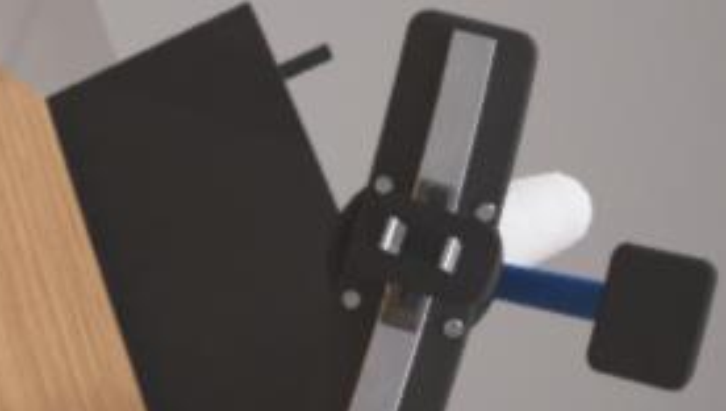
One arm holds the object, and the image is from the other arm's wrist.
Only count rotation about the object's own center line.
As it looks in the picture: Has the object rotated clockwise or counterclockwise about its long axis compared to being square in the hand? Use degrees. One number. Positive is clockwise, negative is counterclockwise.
3
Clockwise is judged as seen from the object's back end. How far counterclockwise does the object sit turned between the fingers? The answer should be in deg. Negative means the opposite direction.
3
